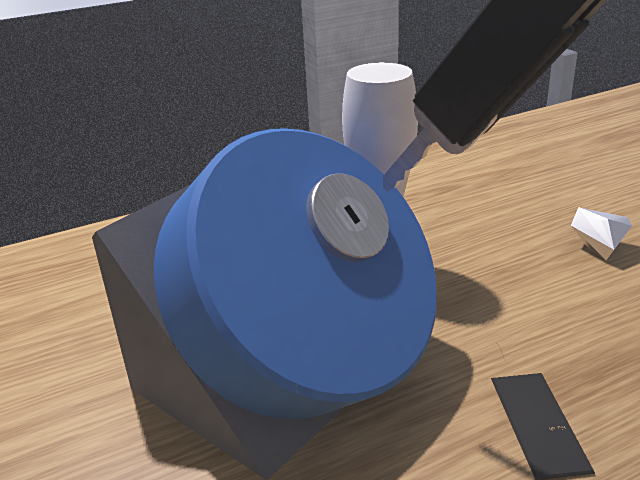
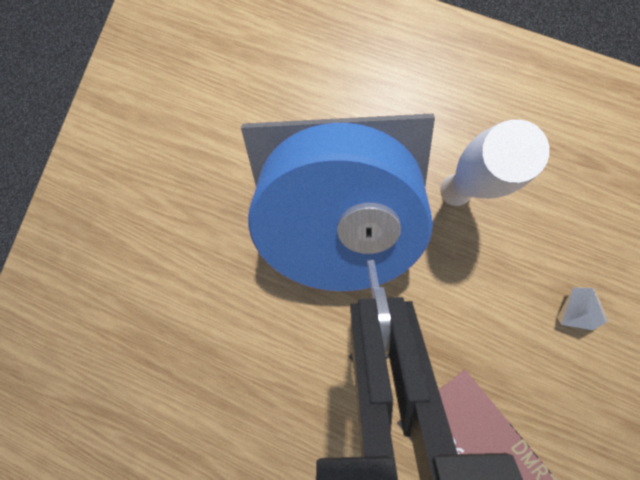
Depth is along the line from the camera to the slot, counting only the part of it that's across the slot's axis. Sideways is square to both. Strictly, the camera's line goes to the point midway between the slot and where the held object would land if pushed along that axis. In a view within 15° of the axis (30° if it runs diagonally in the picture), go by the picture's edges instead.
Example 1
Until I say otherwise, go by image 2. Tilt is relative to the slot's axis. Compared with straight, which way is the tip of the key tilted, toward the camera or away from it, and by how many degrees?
Away from the camera, 10°

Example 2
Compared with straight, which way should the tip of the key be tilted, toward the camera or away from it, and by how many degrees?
Toward the camera, 10°

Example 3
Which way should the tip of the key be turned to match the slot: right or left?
Right
